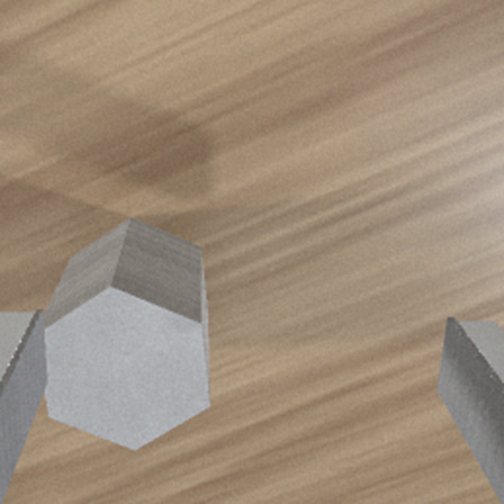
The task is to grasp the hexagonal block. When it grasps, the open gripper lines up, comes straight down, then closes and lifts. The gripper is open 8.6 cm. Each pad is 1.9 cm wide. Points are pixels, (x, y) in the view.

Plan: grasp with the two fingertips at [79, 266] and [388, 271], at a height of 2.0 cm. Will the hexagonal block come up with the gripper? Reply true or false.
false
